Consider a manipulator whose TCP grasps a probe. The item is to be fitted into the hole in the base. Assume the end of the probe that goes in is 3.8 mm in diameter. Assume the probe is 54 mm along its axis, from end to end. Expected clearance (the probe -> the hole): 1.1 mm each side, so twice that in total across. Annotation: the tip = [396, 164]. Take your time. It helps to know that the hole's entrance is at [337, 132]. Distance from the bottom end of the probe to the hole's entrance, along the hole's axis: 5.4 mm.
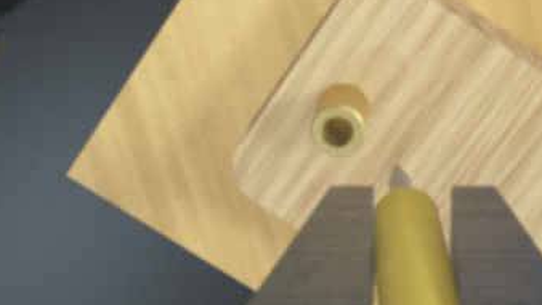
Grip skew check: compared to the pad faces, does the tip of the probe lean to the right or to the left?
Left
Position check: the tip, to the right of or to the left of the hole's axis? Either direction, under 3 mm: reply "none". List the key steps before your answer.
Tip at [396, 164], hole at [337, 132]
Gap along the axis ≈ 5.4 mm
Pushed straight in, it lands at [397, 149]
Its miss has a component of 62.4 px to the right
Scale that way ≈ 5.45 px/mm
Offset = 62.4 / 5.45 = 11.4 mm
So: Right
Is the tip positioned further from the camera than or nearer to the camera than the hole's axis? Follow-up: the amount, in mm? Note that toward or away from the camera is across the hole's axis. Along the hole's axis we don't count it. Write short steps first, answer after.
Tip at [396, 164], hole at [337, 132]
Gap along the axis ≈ 5.4 mm
Pushed straight in, it lands at [397, 149]
Its miss has a component of 8.0 px further from the camera
Scale that way ≈ 5.07 px/mm
Offset = 8.0 / 5.07 = 1.6 mm
So: 1.6 mm further
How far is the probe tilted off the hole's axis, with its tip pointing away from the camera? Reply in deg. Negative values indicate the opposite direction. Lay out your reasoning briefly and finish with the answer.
Tip at [396, 164]
30 mm back along its center line: [414, 273]
If it were straight, that would be at [388, 276]
The difference has a component of 5.3 px nearer to the camera
At about 6.55 px/mm, that's 5.3 / 6.55 = 0.8 mm
Its rear end leans asin(0.8 / 30) = 2° that way, so its tip points further from the camera
So: +2
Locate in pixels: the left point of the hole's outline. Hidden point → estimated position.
[321, 129]
